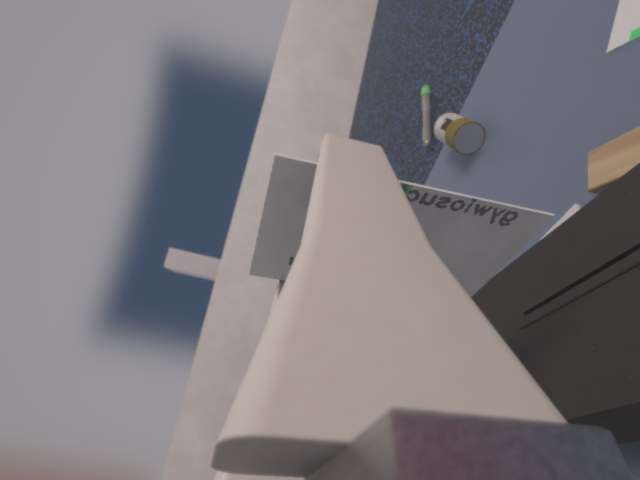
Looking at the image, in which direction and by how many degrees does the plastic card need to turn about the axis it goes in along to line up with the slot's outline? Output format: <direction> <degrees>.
clockwise 6
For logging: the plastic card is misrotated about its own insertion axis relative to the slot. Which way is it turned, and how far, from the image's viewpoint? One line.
counterclockwise 6 degrees
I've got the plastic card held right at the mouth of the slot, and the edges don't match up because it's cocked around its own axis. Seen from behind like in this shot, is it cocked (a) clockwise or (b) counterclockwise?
b
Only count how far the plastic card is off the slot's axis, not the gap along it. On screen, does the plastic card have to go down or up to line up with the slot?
Up
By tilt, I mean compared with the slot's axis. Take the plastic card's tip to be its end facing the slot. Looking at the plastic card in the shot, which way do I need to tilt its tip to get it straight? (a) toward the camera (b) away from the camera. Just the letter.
a
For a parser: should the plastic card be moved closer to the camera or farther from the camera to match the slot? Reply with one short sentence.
It should be moved closer to the camera.
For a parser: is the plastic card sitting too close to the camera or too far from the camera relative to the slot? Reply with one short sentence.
It is too far from the camera.
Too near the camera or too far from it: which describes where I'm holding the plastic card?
Too far from it.
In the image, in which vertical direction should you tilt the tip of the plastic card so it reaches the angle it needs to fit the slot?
Down
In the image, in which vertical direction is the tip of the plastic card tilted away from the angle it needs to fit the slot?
Up
